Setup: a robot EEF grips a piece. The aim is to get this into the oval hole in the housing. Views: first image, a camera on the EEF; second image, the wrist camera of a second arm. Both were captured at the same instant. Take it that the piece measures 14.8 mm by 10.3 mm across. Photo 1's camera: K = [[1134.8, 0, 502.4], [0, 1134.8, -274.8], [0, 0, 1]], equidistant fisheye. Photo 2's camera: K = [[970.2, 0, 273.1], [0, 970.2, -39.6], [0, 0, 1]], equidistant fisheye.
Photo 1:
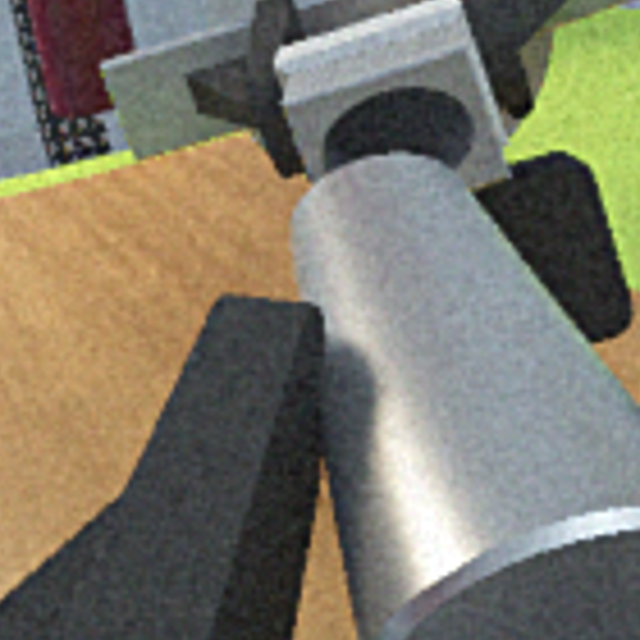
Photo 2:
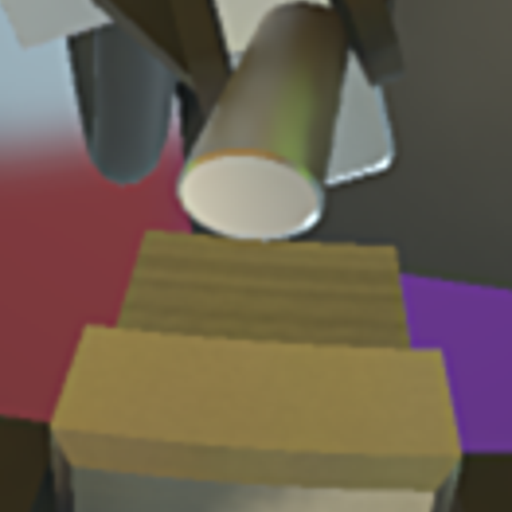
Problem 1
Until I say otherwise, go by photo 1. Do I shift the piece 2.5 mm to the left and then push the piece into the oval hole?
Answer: Not yet. That move goes the wrong way. Tilt the piece's tail end 5.5° to the left, pivoting on its tip. Move the piece 2.5 mm to the right. Then push it straight in.
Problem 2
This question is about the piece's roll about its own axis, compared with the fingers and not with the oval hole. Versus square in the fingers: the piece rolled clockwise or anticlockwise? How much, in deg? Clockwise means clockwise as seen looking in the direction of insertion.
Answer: anticlockwise, 20.2°
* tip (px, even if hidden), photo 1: (377, 215)
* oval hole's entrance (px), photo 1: (397, 143)
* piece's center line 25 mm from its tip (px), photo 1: (426, 328)
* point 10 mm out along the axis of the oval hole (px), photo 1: (402, 171)
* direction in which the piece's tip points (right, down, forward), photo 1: [-0.22, 0.14, 0.97]
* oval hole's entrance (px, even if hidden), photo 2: (265, 314)
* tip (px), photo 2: (248, 197)
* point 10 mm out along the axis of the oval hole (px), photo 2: (269, 252)
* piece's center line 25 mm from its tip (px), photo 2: (279, 107)
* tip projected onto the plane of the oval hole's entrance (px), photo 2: (233, 314)
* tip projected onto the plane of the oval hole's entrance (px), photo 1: (373, 149)
